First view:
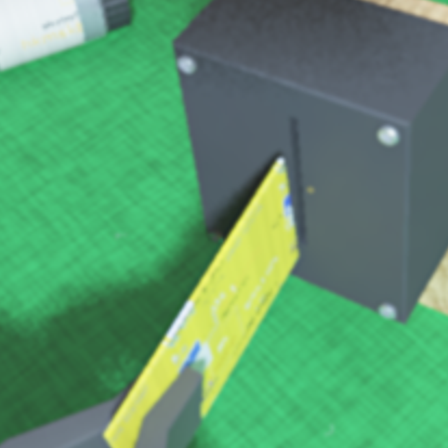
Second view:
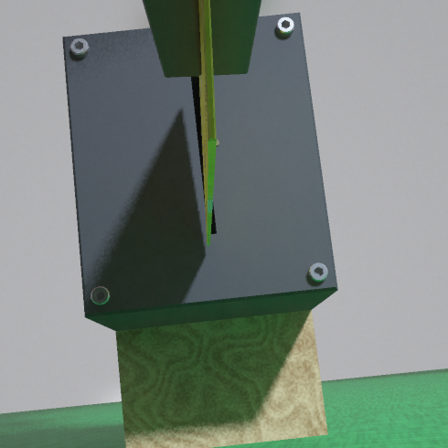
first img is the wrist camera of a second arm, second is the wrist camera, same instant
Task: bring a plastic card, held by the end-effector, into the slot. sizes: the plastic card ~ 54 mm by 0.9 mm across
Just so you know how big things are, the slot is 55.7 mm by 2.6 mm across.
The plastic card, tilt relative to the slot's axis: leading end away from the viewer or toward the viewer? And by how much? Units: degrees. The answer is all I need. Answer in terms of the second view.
Away, 8.6 degrees
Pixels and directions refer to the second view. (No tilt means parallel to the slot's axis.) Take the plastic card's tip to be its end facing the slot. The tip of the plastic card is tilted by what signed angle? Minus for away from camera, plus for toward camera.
-8.6°
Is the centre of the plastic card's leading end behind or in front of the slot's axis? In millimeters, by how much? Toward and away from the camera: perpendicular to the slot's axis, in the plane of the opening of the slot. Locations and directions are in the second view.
In front, 5 mm
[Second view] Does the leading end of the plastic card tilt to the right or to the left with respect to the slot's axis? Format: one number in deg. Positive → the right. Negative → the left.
-1.1
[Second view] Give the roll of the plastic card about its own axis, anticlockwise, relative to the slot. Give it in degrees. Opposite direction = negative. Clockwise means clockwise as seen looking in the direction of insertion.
-3.5
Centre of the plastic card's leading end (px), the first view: (290, 210)
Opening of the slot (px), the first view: (298, 184)
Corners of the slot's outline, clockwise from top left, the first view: (288, 115), (297, 118), (307, 245), (300, 242)
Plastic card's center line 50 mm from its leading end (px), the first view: (202, 353)
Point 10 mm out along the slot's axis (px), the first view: (281, 207)
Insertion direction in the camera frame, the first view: [0.53, -0.62, 0.59]
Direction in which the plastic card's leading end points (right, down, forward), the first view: [0.49, -0.72, 0.48]
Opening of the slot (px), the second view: (202, 144)
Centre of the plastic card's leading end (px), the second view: (204, 151)
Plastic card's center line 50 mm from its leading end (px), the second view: (202, 59)
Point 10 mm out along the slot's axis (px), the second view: (201, 126)
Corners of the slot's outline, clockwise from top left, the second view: (188, 59), (197, 58), (216, 233), (208, 234)
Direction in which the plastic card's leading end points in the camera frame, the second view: [-0.03, -0.04, 1.00]
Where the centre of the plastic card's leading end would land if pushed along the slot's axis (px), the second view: (204, 161)
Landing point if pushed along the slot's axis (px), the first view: (300, 196)
